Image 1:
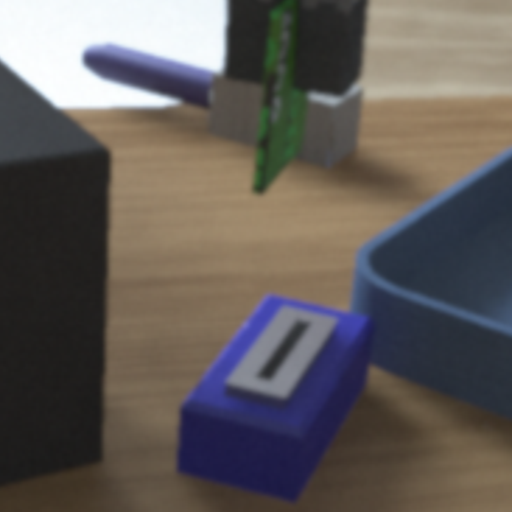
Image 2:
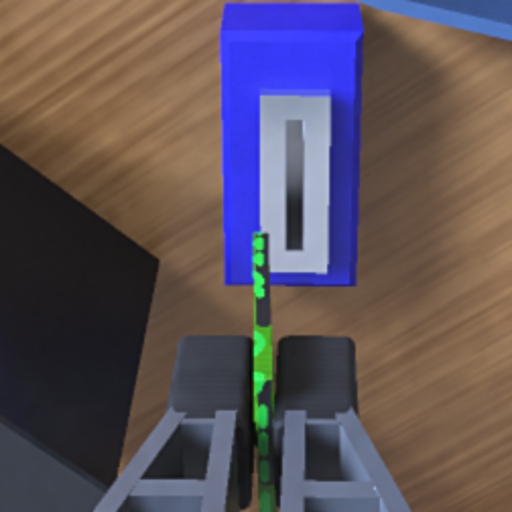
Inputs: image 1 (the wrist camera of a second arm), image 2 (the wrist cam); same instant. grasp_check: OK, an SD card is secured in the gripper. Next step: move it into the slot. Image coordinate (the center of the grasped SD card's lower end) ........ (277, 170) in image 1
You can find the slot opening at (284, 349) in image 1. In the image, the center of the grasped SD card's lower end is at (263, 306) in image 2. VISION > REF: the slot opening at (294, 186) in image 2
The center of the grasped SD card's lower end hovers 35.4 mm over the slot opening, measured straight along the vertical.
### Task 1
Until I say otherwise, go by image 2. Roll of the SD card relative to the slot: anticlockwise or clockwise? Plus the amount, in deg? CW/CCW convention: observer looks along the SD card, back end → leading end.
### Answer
1° anticlockwise
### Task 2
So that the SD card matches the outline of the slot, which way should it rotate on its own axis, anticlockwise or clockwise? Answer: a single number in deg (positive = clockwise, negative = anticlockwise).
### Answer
1
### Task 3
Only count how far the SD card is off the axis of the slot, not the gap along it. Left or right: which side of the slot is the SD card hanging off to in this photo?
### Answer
left
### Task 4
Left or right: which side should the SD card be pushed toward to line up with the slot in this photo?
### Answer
right
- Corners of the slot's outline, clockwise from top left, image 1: (296, 319), (311, 322), (270, 381), (254, 377)
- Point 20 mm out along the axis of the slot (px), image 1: (293, 253)
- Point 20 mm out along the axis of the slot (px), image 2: (294, 249)
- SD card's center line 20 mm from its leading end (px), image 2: (265, 398)
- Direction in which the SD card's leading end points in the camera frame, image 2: [-0.01, -0.34, 0.94]
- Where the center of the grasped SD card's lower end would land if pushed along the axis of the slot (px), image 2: (268, 186)
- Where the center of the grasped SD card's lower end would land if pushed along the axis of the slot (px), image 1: (262, 344)
